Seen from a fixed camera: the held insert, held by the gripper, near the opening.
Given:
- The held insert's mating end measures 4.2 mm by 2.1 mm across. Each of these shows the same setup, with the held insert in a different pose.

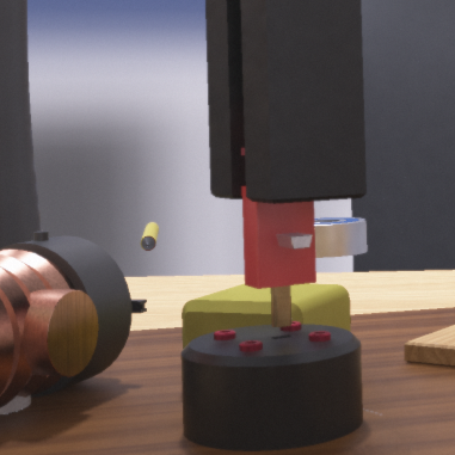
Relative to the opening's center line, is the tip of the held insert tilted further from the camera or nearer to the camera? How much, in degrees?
0 degrees

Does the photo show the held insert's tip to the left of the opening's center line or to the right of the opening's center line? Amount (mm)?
0 mm

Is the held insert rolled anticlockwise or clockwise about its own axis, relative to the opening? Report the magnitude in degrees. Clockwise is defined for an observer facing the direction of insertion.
0 degrees

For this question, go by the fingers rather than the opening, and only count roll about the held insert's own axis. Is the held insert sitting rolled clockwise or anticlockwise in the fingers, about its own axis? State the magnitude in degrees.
0 degrees
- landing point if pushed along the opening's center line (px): x=282, y=336
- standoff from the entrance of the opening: 2 mm

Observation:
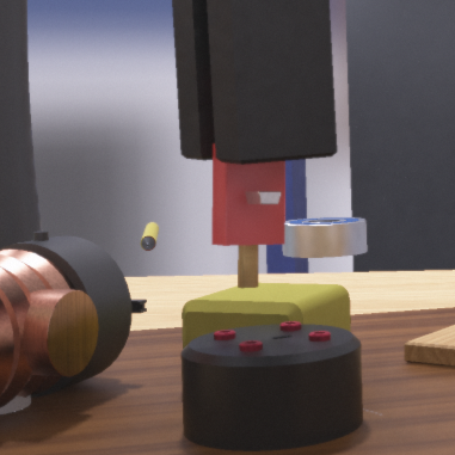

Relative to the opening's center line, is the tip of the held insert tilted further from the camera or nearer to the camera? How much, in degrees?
3 degrees nearer

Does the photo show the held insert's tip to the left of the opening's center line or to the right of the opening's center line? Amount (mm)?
6 mm left

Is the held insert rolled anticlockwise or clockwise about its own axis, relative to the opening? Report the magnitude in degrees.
0 degrees

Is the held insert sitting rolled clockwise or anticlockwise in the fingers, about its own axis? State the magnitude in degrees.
0 degrees
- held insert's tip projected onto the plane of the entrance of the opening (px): x=249, y=341
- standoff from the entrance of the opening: 11 mm
